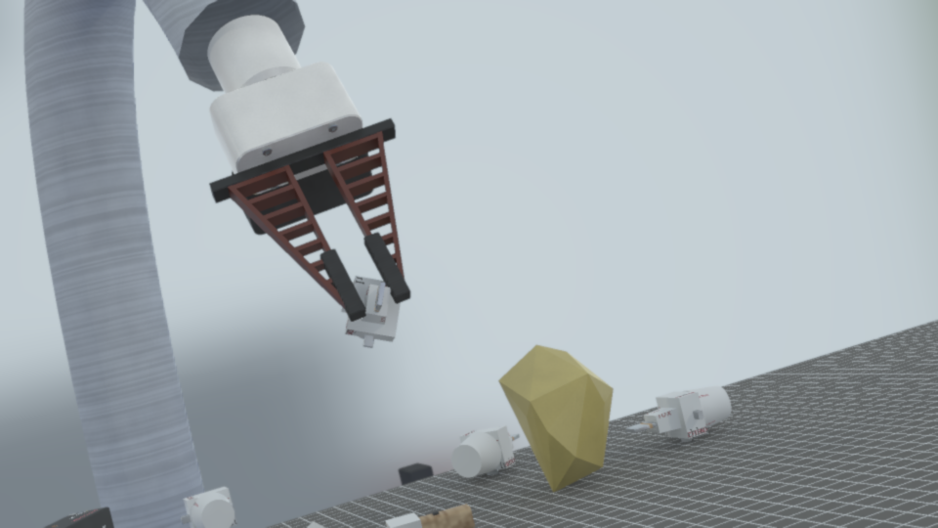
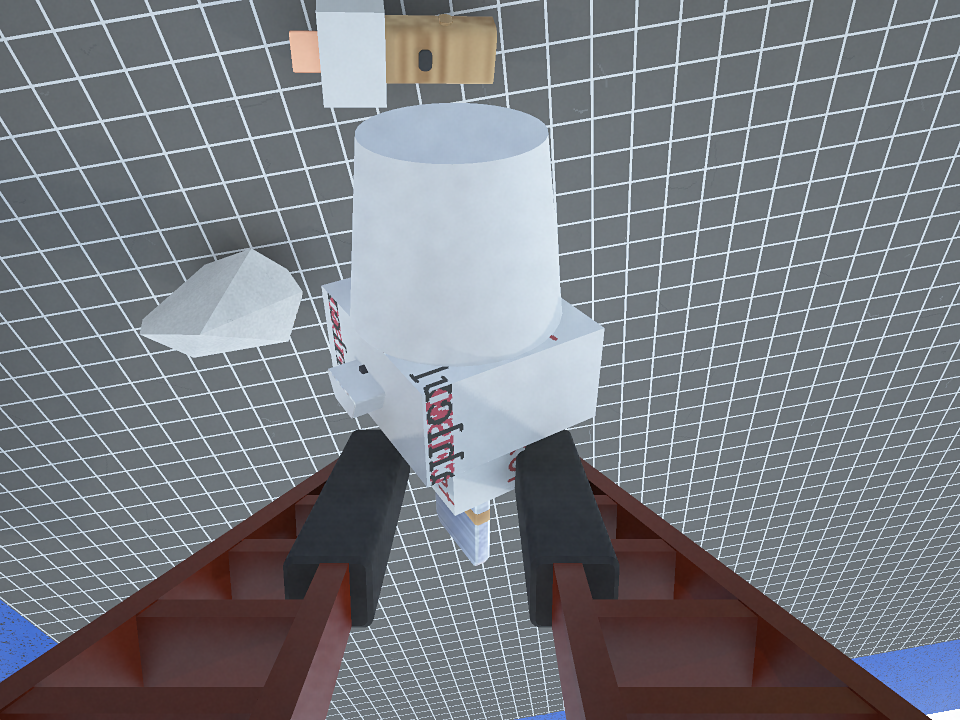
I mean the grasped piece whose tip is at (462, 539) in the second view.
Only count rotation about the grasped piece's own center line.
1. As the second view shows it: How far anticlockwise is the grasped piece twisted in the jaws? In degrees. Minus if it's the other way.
32
